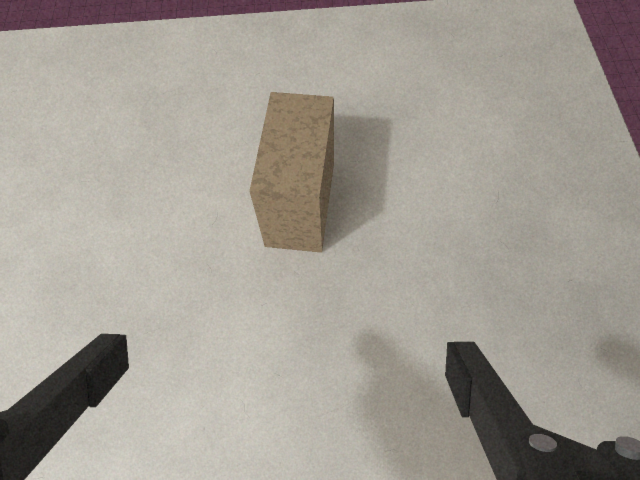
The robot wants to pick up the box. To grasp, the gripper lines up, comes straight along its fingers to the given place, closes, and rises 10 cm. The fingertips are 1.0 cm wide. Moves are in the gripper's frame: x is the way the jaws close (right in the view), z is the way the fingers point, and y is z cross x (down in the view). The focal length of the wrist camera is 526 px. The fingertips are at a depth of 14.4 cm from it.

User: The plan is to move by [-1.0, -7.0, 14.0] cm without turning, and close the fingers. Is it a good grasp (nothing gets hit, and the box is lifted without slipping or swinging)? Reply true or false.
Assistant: false

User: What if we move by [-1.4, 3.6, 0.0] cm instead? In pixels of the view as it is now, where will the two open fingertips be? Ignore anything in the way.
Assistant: [92, 463] and [390, 473]
